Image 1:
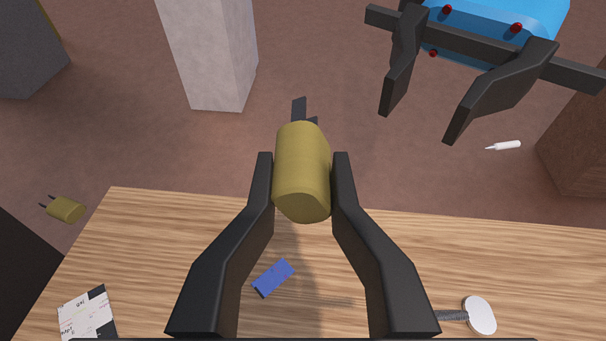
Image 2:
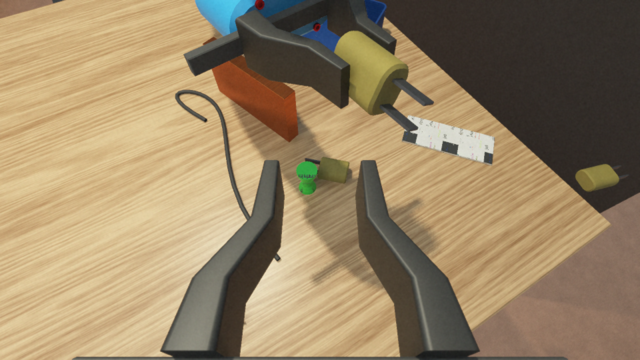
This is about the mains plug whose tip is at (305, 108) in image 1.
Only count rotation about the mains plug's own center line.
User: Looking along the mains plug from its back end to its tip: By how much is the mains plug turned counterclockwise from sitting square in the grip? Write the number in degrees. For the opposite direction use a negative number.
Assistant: +25
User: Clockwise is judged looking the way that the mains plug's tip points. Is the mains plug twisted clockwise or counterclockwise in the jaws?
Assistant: Counterclockwise
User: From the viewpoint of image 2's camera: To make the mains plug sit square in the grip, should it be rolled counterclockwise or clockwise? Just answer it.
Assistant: Counterclockwise
